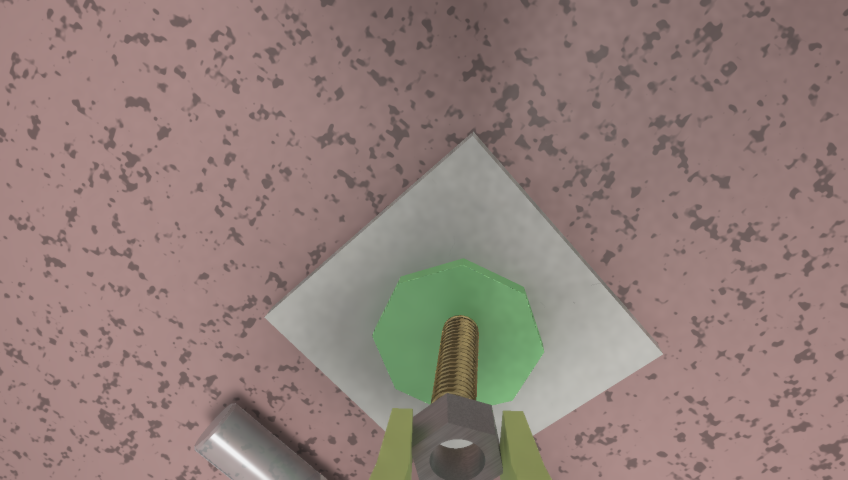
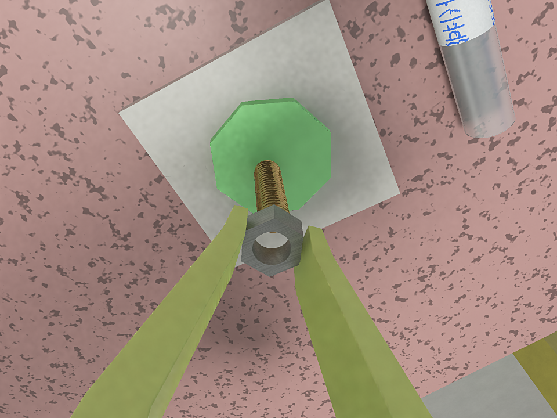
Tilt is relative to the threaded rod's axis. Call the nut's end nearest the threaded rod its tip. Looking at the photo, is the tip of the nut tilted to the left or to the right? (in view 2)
To the right.

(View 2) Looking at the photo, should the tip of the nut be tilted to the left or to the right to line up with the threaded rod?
To the left.

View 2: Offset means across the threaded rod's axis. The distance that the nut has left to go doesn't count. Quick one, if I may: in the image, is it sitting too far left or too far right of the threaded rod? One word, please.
left

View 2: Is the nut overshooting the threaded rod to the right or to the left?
left

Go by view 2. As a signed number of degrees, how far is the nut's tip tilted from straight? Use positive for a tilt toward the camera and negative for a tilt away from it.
-5°

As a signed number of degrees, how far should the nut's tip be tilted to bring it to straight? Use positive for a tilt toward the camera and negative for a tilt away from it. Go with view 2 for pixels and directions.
+5°
